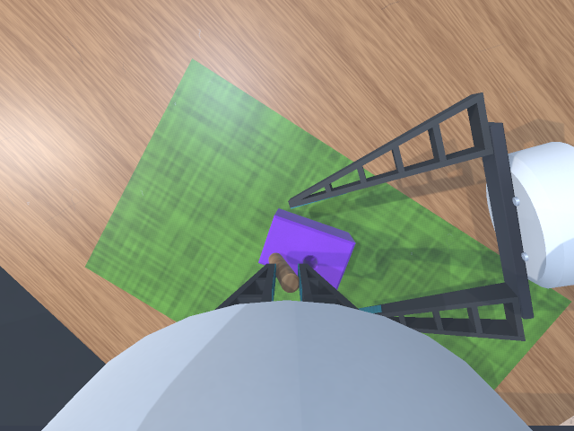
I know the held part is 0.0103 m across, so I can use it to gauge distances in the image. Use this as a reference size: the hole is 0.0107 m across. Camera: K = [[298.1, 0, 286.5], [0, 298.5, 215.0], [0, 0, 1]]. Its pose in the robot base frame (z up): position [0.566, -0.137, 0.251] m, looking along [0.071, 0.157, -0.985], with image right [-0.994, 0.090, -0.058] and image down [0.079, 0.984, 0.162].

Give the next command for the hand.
Tilt the held part's back end 12.7 degrees left and 6.9 degrees away from the camera, pivoting on its tip. Move the held part 25.6 mm right and 2.3 mm away from the camera. Then push it straight in.

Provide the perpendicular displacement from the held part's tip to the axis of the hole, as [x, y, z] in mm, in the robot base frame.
[-24.6, 7.3, 0.0]

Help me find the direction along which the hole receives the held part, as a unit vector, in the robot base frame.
[0.00, 0.00, -1.00]

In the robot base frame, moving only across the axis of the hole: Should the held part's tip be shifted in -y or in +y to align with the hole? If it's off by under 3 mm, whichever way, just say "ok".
+y

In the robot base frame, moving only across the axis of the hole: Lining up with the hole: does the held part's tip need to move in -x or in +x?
-x

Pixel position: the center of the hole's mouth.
[310, 263]

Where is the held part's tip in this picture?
[275, 259]

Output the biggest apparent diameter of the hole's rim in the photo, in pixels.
14 px

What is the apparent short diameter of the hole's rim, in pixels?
14 px

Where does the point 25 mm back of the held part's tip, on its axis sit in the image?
[280, 267]

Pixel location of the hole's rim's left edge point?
[303, 262]

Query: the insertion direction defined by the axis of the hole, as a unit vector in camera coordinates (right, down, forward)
[0.06, -0.16, 0.99]

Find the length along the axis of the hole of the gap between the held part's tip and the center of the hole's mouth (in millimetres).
8.4 mm

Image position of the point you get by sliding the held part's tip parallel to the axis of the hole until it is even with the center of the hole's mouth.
[276, 255]

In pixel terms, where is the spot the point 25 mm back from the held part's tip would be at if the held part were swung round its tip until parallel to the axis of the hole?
[271, 271]
